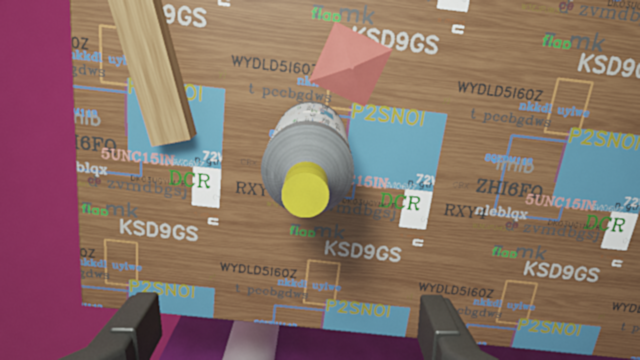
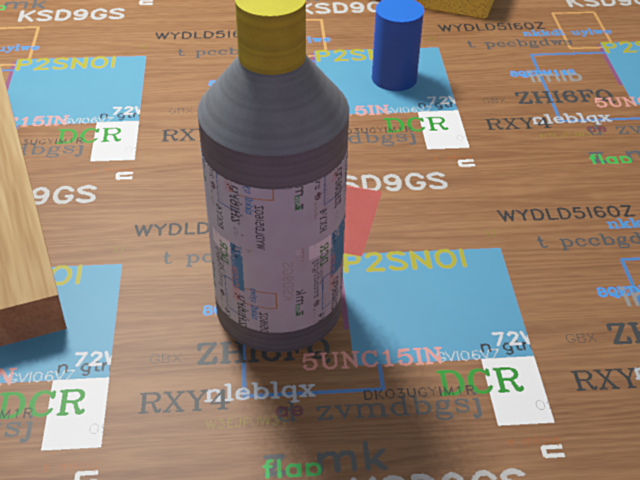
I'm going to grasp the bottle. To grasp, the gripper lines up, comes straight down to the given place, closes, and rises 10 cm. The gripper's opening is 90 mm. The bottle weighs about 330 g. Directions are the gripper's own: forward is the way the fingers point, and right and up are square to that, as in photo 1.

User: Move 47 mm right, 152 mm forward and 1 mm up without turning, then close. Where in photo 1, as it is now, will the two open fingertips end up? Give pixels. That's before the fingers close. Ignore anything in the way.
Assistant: (306, 183) and (443, 184)

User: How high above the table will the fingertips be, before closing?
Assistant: 145 mm

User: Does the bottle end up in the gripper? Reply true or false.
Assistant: false

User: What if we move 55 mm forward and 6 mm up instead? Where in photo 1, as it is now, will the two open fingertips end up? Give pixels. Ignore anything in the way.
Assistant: (199, 235) and (395, 237)

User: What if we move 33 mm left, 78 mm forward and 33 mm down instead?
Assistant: (152, 285) and (322, 286)

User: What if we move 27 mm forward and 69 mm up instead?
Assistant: (167, 106) and (417, 108)
